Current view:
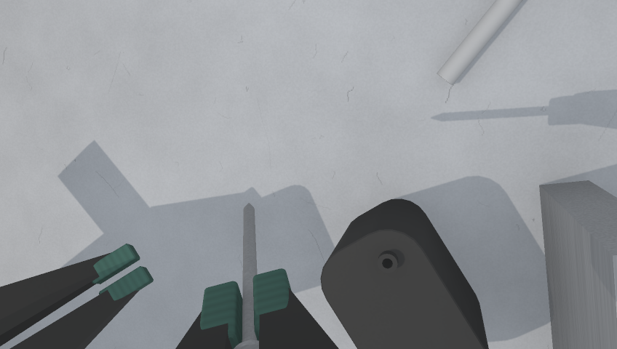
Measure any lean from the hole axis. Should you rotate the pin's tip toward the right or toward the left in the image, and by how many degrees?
Toward the right, 20°

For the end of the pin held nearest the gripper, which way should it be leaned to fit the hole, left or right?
left

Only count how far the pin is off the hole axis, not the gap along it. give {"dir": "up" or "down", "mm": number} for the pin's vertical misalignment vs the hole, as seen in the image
{"dir": "up", "mm": 22.0}

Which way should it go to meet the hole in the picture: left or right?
Right

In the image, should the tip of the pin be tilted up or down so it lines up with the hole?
down

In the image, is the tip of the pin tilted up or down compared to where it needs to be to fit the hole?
up

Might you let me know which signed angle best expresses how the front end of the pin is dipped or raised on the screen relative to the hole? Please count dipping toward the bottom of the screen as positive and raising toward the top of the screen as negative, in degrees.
-9°
